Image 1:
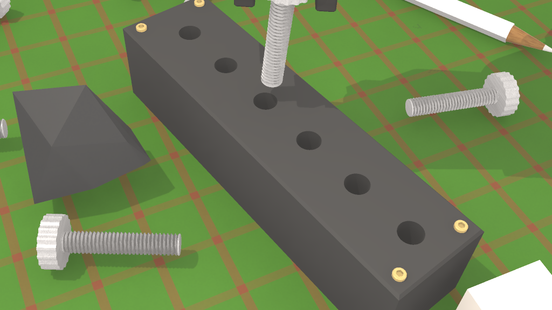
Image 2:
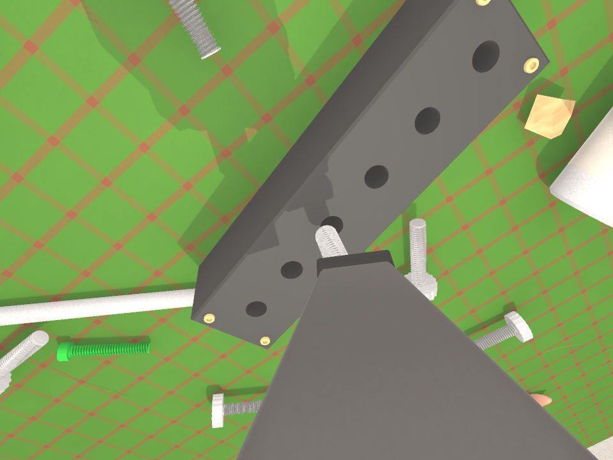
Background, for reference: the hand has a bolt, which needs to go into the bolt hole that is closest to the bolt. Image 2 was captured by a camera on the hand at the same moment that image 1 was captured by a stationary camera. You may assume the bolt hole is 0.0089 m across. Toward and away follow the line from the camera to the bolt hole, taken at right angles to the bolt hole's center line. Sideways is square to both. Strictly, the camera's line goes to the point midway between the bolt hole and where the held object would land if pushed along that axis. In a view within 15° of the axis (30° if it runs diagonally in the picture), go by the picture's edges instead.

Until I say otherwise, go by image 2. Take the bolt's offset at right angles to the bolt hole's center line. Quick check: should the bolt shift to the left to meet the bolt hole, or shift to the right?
It should shift to the right.
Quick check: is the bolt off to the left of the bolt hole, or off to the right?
It's off to the left.
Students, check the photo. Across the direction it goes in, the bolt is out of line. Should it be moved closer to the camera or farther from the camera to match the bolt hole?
Farther
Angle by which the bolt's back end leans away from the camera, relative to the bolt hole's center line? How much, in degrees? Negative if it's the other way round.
-4
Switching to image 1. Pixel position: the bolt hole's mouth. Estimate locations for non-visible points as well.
(265, 101)
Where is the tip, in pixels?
(271, 80)
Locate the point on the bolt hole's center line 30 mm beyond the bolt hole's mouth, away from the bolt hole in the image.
(268, 36)
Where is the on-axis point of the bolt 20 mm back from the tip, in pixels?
(277, 36)
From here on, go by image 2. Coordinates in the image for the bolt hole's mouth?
(331, 226)
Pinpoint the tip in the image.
(325, 234)
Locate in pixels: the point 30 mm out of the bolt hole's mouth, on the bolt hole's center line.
(354, 277)
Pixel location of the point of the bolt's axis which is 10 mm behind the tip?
(332, 249)
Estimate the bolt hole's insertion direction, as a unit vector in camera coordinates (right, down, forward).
[-0.17, -0.52, 0.84]
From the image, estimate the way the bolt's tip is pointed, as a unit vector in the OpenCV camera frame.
[-0.16, -0.47, 0.87]
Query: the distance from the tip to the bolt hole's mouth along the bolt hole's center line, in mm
7.1
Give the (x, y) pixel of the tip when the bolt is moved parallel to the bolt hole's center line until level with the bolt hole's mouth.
(321, 224)
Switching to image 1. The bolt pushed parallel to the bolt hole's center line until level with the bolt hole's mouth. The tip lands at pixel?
(270, 94)
